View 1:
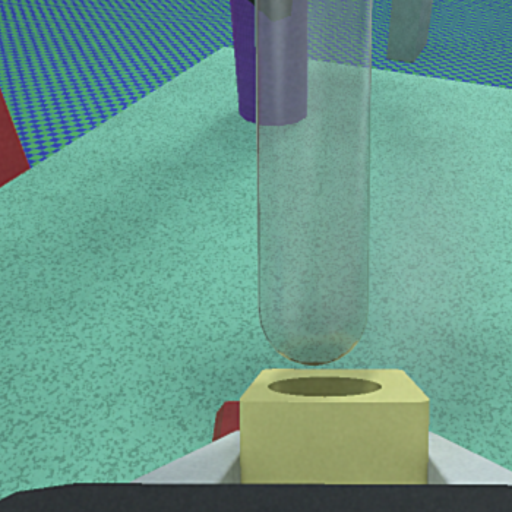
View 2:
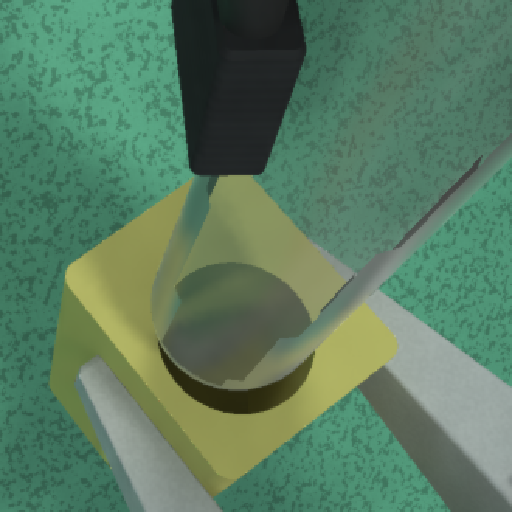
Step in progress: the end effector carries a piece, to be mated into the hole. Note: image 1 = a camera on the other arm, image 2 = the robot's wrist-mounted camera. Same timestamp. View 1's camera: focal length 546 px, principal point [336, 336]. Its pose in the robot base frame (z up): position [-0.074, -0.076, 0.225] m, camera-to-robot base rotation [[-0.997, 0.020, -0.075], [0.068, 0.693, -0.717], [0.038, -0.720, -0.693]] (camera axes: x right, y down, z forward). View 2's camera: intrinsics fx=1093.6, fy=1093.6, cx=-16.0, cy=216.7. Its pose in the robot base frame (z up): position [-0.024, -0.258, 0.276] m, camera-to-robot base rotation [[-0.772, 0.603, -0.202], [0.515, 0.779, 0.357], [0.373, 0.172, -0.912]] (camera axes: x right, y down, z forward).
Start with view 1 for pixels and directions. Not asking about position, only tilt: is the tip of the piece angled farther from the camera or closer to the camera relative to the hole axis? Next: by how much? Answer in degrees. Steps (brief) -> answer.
Tip at [313, 364]
50 mm back along its center line: [313, 140]
If it were straight, that would be at [313, 140]
The difference has a component of 0.0 px farther from the camera
At about 1.23 px/mm, that's 0.0 / 1.23 = 0.0 mm
Its back end leans asin(0.0 / 50) = 0° that way
Answer: 0 deg
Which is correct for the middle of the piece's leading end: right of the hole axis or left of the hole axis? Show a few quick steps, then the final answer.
Tip at [313, 364], hole at [324, 385]
Gap along the axis ≈ 4.7 mm
Pushed straight in, it lands at [313, 384]
Its miss has a component of 11.5 px left
Scale that way ≈ 4.39 px/mm
Offset = 11.5 / 4.39 = 2.6 mm
Answer: left
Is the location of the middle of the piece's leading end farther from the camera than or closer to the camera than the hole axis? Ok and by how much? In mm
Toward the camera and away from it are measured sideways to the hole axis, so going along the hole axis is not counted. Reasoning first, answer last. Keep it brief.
View 1: tip at [313, 364], hole at [324, 385]
View 2: tip at [220, 328], hole at [236, 336]
Let g be the gap along the axis, d the offset away from view 1's camera, and s the offset to the right in view 1
s ≈ -2.6 mm
In view 1 it looks 5.0 mm out along the axis: 0.98 g + 0.17 d = 5.0
In view 2 it looks -2.7 mm across the axis (right is positive): -0.97 d + 0.26 s = -2.7
Solving: g = 4.7 mm, d = 2.1 mm
Answer: farther, 2.1 mm
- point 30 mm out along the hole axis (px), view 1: [325, 251]
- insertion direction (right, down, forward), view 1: [0.00, 1.00, 0.09]
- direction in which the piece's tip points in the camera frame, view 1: [0.00, 1.00, 0.09]
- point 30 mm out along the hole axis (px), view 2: [277, 278]
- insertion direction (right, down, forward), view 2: [0.02, 0.37, 0.93]
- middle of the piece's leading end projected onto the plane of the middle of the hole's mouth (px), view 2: [215, 335]
